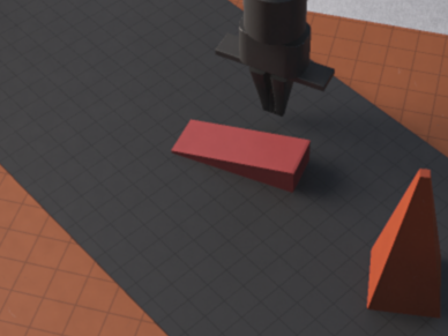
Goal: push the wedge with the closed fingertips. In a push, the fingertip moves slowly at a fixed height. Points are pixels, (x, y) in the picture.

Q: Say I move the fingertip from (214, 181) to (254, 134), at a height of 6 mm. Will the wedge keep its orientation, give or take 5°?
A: No.
